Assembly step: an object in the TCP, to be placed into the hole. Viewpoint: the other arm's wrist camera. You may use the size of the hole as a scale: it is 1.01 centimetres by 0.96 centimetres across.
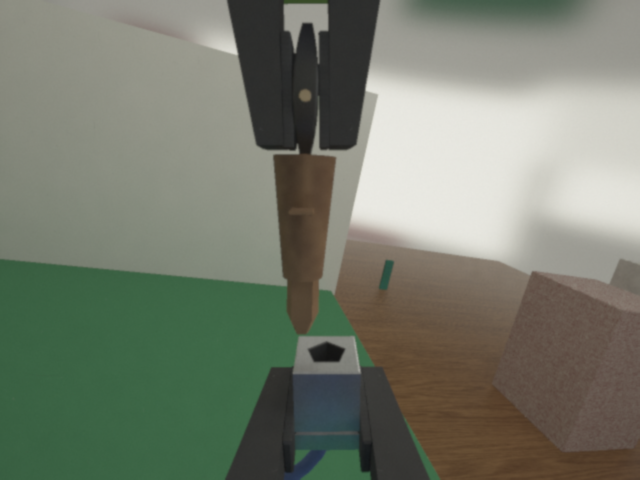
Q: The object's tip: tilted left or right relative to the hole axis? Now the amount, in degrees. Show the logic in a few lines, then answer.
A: Tip at [301, 331]
50 mm back along its center line: [305, 139]
If it were straight, that would be at [297, 138]
The difference has a component of 8.2 px right
At about 4.2 px/mm, that's 8.2 / 4.2 = 2.0 mm
Its rear end leans asin(2.0 / 50) = 2° that way, so its tip points left
Answer: 2 degrees left

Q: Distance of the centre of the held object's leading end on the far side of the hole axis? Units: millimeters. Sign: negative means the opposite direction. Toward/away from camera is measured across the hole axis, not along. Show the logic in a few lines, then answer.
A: Tip at [301, 331], hole at [326, 352]
Gap along the axis ≈ 6.2 mm
Pushed straight in, it lands at [302, 352]
Its miss has a component of 0.8 px away from the camera
Scale that way ≈ 2.11 px/mm
Offset = 0.8 / 2.11 = 0.4 mm
Answer: 0.4

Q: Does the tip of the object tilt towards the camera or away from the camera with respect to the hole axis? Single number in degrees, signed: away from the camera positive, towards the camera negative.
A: -2
